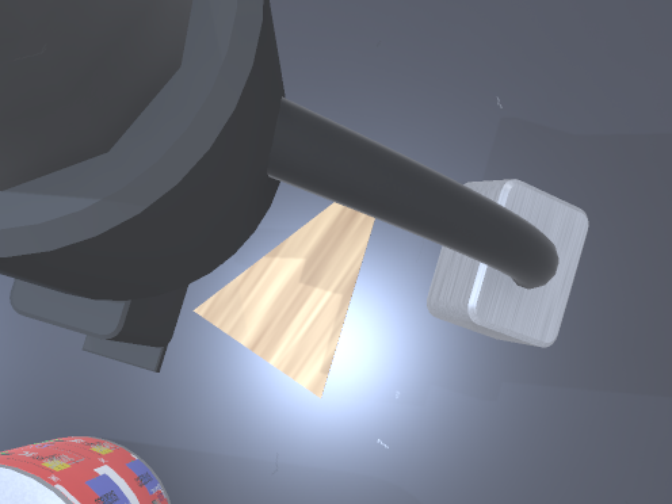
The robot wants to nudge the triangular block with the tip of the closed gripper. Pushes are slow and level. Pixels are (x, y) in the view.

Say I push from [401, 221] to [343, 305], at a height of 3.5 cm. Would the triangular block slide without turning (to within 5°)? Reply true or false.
true
